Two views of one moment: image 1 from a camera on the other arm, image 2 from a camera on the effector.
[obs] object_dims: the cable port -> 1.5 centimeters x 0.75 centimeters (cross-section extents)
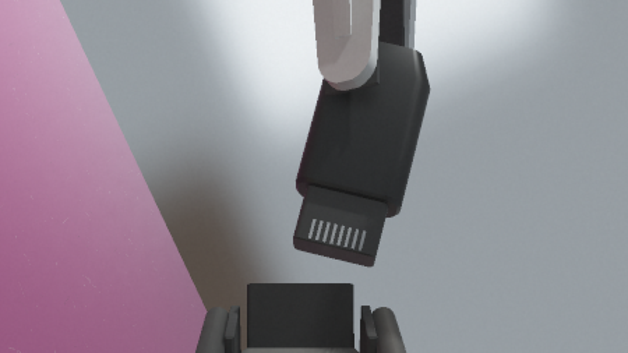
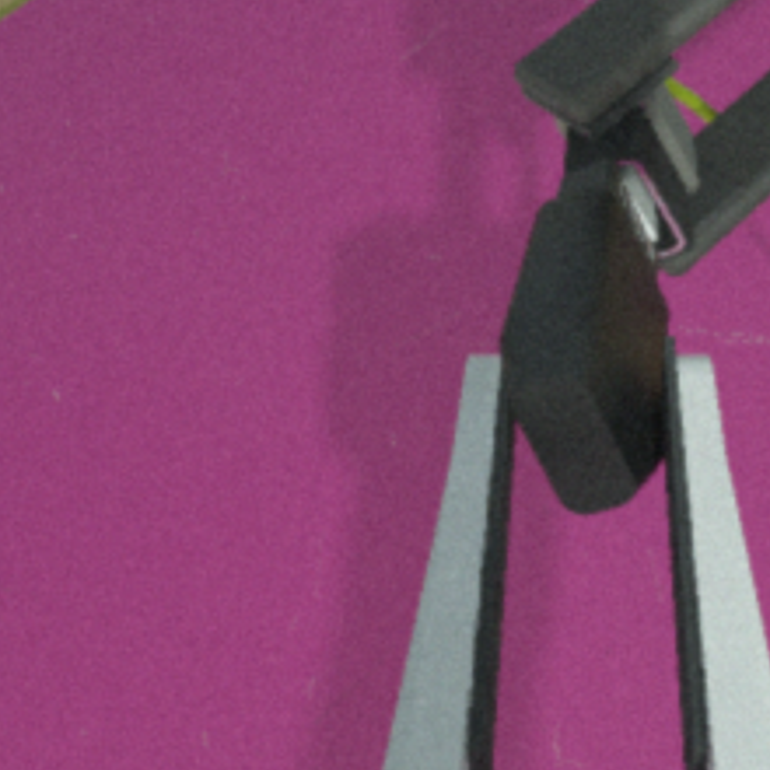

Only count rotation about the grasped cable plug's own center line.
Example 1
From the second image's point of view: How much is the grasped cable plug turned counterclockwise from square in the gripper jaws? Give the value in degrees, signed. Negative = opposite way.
24
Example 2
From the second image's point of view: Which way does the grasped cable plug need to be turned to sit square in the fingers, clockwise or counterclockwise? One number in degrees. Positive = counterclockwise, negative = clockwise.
-24
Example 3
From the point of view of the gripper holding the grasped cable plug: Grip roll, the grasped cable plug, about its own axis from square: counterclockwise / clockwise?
counterclockwise
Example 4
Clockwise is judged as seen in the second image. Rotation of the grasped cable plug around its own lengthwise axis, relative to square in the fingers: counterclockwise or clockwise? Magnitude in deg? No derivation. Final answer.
counterclockwise, 24°
